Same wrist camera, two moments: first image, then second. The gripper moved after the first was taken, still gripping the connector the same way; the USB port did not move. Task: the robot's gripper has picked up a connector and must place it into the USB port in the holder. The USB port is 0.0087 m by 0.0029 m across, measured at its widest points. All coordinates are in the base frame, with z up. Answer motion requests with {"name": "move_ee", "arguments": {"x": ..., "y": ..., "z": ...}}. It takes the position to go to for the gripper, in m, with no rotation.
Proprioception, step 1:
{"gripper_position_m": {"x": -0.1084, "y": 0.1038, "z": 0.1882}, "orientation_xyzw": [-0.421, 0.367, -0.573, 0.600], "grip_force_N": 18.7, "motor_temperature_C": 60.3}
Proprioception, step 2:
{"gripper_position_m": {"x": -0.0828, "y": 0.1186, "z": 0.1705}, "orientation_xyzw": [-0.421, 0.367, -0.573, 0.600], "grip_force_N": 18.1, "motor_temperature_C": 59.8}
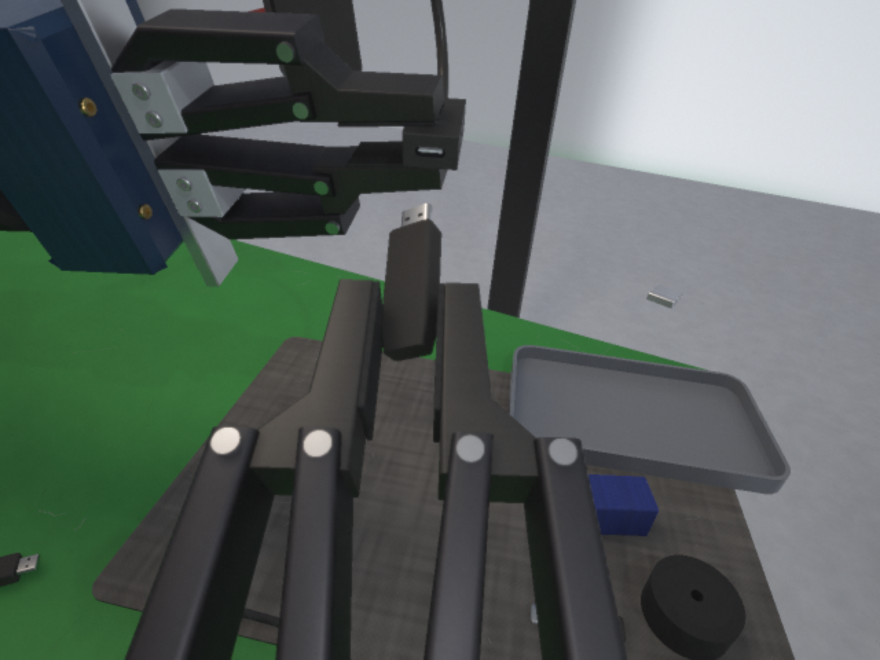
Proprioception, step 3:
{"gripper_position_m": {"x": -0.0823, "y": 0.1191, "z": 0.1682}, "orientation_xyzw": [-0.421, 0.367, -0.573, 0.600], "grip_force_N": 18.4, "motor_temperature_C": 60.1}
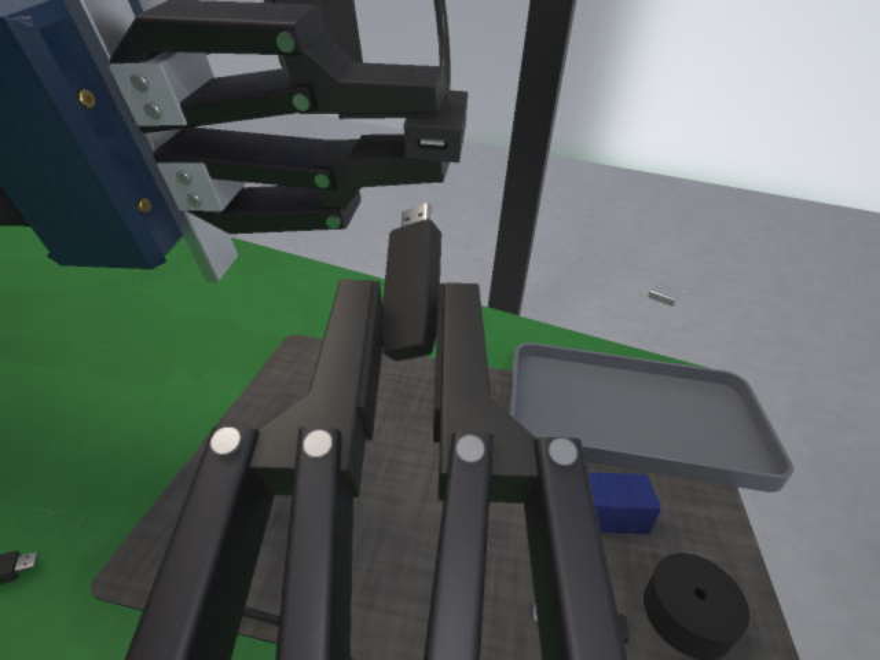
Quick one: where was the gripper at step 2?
{"x": -0.0828, "y": 0.1186, "z": 0.1705}
